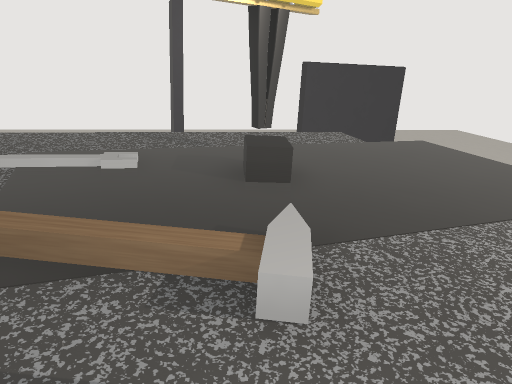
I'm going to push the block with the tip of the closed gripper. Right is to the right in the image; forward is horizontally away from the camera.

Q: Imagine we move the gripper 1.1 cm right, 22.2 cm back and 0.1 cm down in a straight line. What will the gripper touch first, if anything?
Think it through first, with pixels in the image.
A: Path of the gripper's tip: (261, 127) to (283, 189)
Height above the table: 3.1 cm to 3.0 cm
After 4.8 cm, a finger hits the block at (260, 135).
Answer: The block
